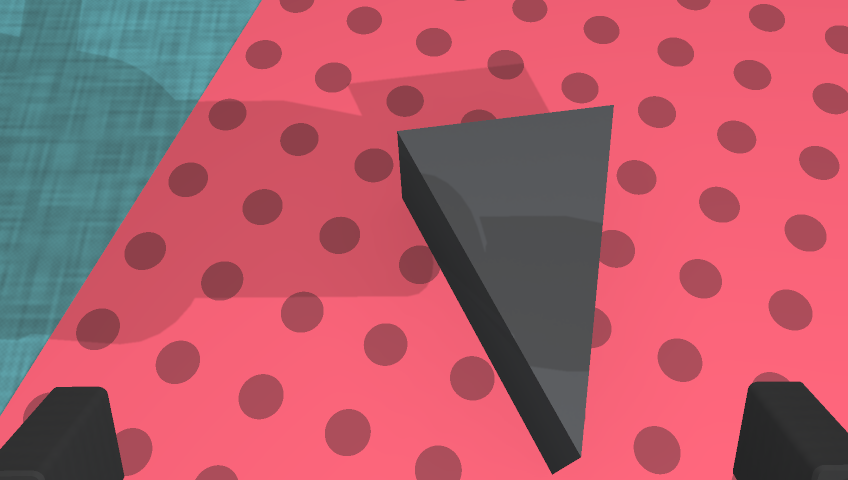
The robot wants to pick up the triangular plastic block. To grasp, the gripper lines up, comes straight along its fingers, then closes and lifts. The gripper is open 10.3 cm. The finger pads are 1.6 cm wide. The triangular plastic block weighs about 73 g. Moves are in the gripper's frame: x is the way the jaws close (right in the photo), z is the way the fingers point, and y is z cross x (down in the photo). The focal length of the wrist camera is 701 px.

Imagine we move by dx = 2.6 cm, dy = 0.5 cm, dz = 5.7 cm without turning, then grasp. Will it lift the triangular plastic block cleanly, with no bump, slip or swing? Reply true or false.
true

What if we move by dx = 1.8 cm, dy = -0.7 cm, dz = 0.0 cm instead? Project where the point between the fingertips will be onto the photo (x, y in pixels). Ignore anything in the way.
[539, 395]

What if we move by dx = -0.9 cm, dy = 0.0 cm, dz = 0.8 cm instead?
[377, 402]

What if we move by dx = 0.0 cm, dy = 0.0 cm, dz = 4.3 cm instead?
[426, 311]

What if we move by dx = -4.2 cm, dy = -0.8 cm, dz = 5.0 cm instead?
[243, 267]

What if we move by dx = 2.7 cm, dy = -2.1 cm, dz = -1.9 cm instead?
[632, 383]

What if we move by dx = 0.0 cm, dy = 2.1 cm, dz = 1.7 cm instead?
[428, 466]

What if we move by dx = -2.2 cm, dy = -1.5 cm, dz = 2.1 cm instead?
[309, 295]
